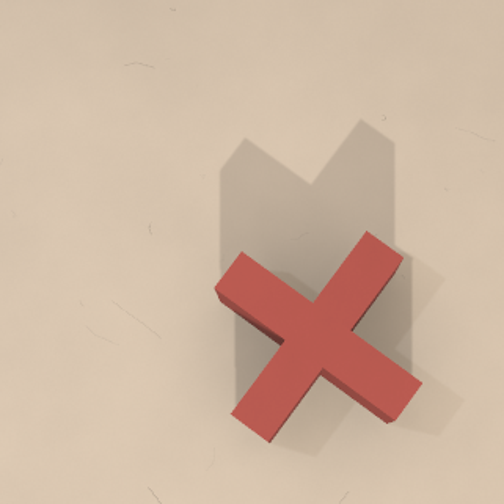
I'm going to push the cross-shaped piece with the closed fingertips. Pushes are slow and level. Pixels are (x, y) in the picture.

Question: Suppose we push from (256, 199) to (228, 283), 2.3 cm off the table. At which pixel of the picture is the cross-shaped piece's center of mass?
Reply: (316, 340)

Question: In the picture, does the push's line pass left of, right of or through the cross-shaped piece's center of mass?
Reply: Left of it

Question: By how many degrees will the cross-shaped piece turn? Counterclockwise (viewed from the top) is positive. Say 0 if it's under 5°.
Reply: 22
